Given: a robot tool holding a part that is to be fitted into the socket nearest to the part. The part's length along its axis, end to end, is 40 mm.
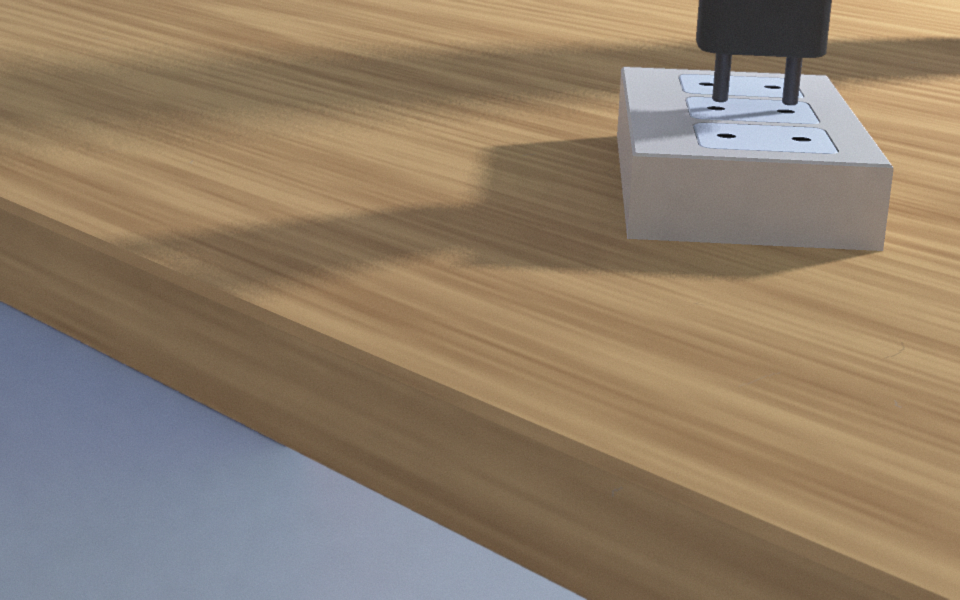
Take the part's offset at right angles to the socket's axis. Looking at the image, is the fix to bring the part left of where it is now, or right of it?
The fix is to bring it left.
